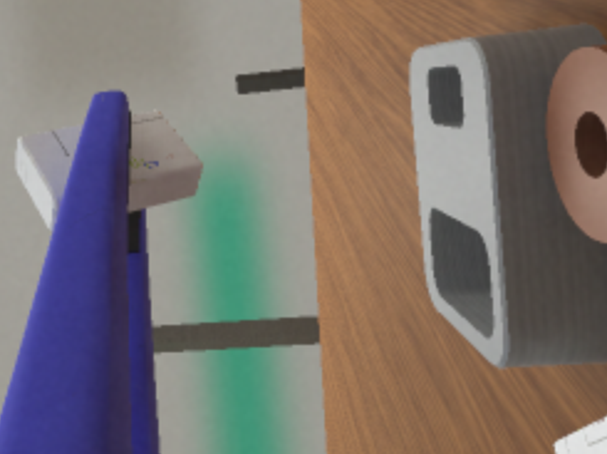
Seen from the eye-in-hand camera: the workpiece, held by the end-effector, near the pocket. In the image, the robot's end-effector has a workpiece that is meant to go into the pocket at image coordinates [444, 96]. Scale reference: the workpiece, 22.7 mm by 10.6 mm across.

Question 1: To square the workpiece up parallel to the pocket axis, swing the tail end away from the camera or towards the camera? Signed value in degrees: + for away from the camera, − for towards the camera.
33
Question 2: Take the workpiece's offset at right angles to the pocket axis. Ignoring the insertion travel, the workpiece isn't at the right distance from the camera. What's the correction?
Move it farther from the camera.
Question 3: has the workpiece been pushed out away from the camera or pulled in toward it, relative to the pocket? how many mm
pulled in toward the camera, 24 mm
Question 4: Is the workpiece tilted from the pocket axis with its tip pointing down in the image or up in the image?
up
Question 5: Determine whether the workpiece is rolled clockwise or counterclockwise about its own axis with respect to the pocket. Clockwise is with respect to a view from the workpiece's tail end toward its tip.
clockwise
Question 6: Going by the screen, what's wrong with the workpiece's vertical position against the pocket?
It's low
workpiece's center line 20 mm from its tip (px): (101, 168)
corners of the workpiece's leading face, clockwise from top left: (158, 110), (203, 164), (195, 195), (152, 140)
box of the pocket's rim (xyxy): [426, 64, 465, 129]
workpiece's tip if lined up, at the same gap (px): (179, 125)
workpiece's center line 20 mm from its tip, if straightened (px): (94, 160)
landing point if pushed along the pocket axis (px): (480, 120)
